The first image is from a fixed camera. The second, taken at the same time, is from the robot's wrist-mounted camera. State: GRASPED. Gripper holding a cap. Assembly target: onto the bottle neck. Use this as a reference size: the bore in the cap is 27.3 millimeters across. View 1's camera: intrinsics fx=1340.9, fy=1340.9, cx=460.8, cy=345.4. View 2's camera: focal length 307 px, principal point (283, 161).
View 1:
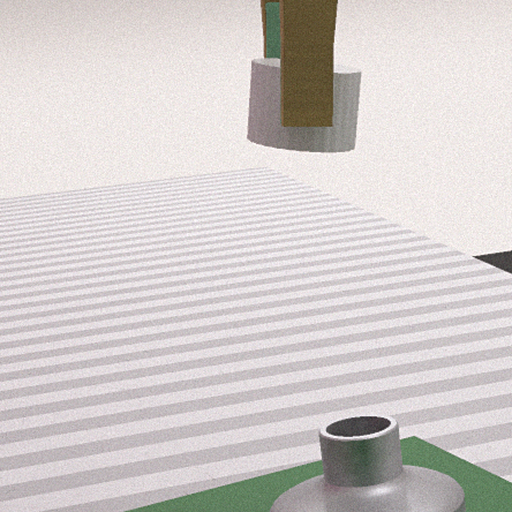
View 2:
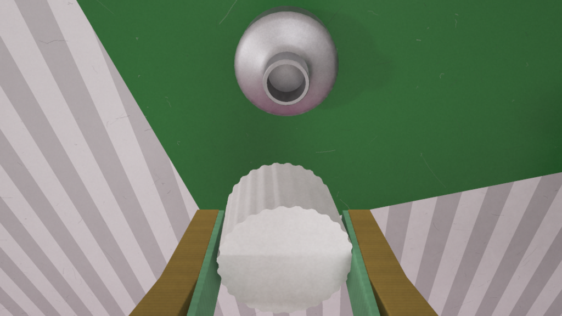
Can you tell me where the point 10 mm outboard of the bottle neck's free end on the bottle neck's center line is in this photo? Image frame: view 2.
(286, 90)
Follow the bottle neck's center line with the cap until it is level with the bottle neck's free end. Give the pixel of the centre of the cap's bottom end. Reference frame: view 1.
(334, 428)
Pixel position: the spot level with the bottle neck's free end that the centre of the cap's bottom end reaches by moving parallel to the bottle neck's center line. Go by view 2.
(283, 97)
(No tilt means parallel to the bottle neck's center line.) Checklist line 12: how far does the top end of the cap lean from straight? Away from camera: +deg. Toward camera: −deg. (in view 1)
-3°
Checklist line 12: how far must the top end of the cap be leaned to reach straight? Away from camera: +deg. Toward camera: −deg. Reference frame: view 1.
3°
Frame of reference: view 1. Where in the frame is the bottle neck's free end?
(358, 426)
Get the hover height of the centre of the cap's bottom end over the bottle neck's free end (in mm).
92
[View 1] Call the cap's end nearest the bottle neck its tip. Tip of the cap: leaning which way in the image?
Left
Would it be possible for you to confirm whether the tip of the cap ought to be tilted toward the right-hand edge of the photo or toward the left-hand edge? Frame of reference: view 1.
It ought to be tilted toward the right-hand edge.
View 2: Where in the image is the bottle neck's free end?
(286, 83)
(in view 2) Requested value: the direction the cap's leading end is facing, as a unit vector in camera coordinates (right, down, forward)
[-0.07, -0.40, 0.91]
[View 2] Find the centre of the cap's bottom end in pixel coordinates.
(280, 211)
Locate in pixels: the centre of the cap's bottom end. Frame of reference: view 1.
(301, 143)
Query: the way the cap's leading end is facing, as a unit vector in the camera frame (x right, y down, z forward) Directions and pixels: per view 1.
[-0.11, 0.95, 0.28]
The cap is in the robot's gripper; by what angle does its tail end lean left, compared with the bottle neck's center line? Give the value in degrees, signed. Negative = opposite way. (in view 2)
-5
